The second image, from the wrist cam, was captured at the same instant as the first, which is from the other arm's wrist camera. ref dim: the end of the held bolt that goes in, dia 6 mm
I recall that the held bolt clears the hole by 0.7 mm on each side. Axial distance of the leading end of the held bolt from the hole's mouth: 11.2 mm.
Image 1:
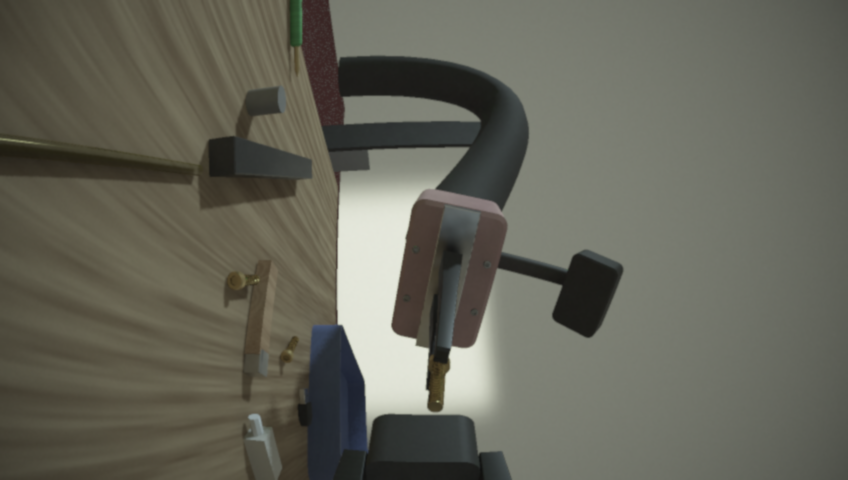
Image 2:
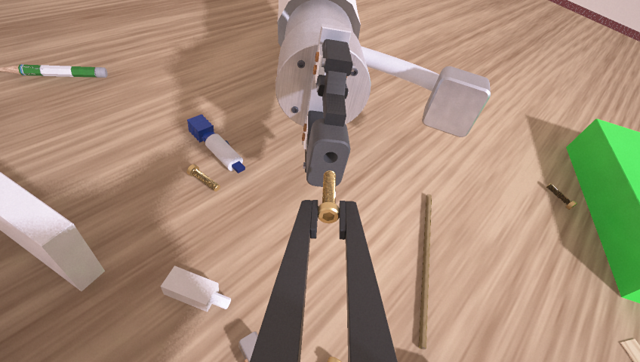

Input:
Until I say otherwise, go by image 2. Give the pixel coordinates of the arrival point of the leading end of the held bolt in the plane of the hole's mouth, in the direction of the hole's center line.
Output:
(328, 160)
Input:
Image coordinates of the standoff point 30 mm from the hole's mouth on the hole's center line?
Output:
(334, 201)
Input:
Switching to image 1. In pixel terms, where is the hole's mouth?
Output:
(441, 430)
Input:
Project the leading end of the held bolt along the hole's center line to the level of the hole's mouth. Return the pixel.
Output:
(435, 431)
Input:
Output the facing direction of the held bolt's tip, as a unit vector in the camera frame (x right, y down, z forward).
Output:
[-0.09, 0.28, -0.96]
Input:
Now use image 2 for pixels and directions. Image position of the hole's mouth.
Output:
(330, 157)
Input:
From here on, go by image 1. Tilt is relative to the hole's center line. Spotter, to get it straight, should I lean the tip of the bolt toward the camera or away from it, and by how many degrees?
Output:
Away from the camera, 5.3°
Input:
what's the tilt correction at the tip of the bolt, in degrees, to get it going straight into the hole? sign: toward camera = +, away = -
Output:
-5.3°
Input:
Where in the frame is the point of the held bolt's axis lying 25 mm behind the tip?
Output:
(439, 366)
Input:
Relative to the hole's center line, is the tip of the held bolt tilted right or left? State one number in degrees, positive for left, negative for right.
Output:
+4.5
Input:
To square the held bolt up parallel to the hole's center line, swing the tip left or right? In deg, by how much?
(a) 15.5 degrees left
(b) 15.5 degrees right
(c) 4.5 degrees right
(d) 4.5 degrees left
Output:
c
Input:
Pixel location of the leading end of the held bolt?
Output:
(435, 407)
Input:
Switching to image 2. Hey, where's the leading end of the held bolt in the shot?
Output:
(329, 175)
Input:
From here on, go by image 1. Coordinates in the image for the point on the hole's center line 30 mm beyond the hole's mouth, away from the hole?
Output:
(438, 370)
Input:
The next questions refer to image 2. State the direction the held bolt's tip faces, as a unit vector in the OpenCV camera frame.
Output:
[0.04, -0.62, 0.78]
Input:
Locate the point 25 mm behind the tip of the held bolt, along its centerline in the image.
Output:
(328, 210)
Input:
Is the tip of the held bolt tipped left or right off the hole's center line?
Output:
right
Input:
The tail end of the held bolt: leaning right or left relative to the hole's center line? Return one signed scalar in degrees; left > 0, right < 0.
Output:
+3.7
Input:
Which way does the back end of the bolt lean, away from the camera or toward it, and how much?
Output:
Toward the camera, 5.9 degrees.
